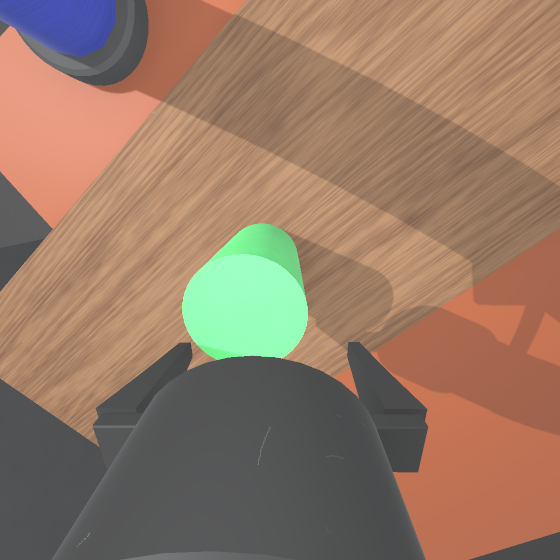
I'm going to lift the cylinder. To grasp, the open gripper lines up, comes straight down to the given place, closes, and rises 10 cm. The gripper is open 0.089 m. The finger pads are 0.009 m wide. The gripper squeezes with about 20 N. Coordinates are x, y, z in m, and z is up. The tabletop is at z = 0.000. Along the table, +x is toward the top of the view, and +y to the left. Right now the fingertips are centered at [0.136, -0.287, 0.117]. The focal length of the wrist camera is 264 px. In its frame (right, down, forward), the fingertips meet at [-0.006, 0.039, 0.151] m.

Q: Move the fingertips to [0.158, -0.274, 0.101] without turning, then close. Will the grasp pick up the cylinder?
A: Yes
